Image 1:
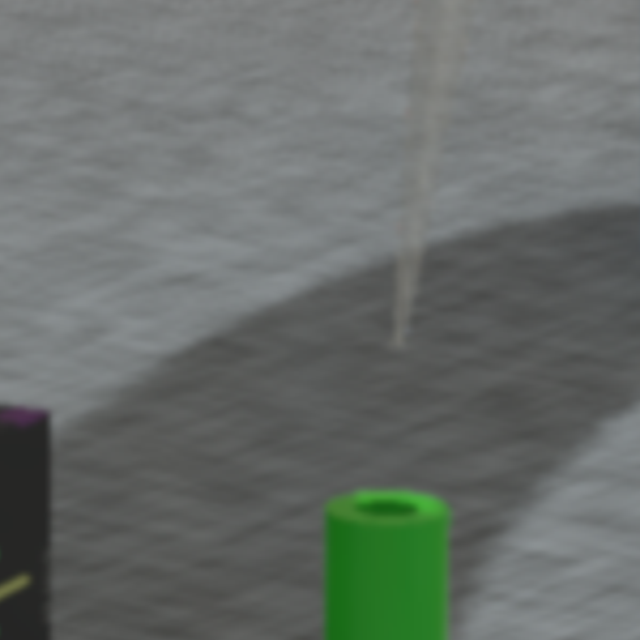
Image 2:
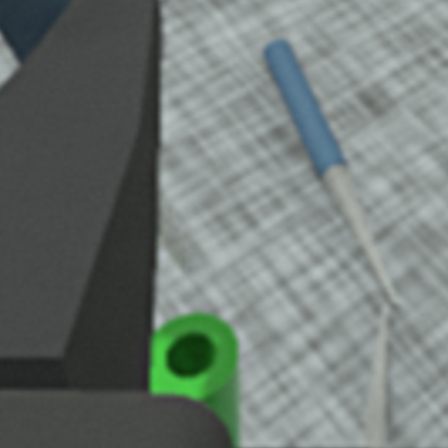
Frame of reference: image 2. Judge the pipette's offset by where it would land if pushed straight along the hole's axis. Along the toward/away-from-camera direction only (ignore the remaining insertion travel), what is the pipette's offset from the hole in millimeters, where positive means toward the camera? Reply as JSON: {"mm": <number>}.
{"mm": -2.4}
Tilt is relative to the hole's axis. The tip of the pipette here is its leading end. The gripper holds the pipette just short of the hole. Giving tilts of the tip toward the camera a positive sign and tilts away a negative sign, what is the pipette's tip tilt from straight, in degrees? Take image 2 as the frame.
-6°
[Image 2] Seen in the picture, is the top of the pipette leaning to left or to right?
left
